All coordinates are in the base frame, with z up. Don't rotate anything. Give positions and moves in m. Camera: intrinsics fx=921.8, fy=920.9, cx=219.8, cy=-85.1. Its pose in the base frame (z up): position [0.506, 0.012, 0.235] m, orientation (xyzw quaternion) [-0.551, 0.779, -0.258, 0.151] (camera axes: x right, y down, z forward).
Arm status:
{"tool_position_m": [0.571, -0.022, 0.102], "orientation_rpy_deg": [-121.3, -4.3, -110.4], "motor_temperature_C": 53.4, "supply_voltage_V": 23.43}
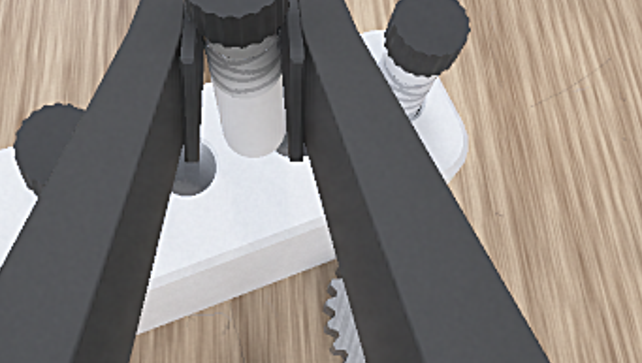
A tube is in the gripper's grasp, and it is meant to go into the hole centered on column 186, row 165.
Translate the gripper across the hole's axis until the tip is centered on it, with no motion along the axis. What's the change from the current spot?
[0.005, 0.012, 0.000]
